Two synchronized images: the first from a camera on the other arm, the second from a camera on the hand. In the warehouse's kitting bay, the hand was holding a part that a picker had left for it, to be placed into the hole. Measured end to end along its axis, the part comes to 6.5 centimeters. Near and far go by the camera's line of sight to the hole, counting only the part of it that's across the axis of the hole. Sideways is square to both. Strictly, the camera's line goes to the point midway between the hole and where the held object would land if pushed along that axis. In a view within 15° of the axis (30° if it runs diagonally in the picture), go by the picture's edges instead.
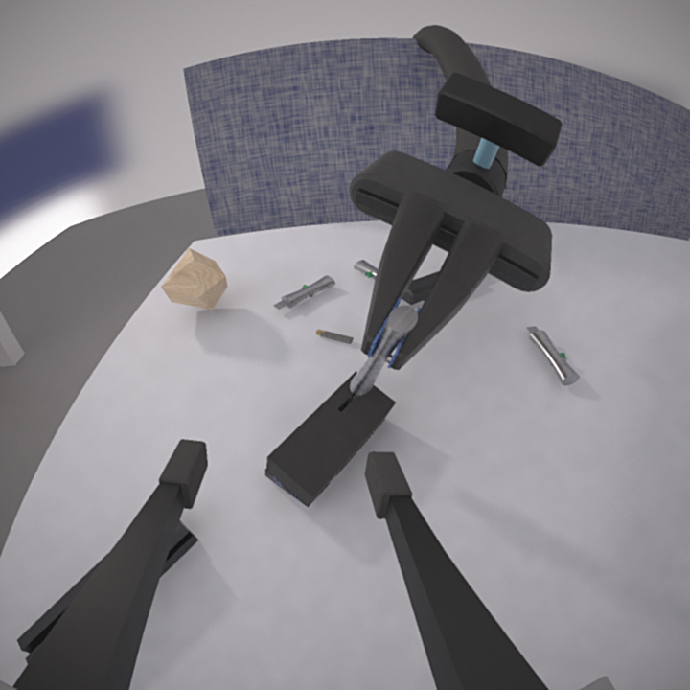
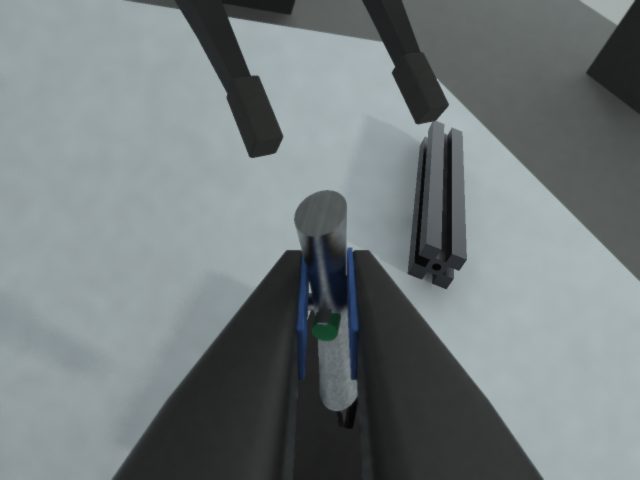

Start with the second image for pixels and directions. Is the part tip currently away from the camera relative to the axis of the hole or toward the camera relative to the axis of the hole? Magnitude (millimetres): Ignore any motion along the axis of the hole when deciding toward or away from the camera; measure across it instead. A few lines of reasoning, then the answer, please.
The second image: leading end at [343, 412], hole at [351, 412]
The first image: leading end at [355, 393], hole at [345, 404]
Let g be the gap along the axis, d the offset away from the second image's camera, and s the offset to the right in the second image
s ≈ -2.1 mm
In the second image it looks 0.0 mm out along the axis: 0.6 g + 0.8 d + 0.01 s = 0.0
In the first image it looks 8.0 mm out along the axis: 0.52 g - 0.85 d + 0.1 s = 8.0
Solving: g = 7.1 mm, d = -5.3 mm
So: Toward, 5.3 mm
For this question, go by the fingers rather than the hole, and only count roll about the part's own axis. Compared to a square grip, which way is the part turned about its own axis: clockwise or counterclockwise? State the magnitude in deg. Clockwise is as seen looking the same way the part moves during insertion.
Clockwise, 9°
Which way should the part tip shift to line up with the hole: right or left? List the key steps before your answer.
Leading end at [343, 412], hole at [351, 412]
Gap along the axis ≈ 7.0 mm
Pushed straight in, it lands at [343, 428]
Its miss has a component of 7.4 px left
Scale that way ≈ 3.51 px/mm
Offset = 7.4 / 3.51 = 2.1 mm
So: Right
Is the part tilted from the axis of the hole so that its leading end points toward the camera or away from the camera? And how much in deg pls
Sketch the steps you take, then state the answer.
If it were straight, the part would be seen about 37° from end-on
It's seen about 38° from end-on
Its back end leans 38 - 37 = 1° away from the camera, so its leading end points toward the camera
So: Toward, 1°
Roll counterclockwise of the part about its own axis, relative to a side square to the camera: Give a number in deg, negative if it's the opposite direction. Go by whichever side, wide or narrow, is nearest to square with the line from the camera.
-13
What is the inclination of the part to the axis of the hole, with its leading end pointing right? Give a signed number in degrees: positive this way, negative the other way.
4
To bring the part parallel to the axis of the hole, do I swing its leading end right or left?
Left
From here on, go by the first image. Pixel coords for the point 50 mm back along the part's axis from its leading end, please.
[389, 340]
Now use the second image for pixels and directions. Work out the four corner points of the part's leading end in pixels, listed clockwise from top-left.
[343, 398], [348, 399], [343, 427], [338, 426]
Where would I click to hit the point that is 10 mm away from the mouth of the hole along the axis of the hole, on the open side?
[351, 390]
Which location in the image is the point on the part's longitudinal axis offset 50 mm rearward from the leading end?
[327, 269]
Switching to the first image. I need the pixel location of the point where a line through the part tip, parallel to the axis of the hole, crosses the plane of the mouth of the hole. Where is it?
[352, 399]
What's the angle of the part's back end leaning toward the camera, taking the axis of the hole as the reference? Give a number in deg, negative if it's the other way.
1
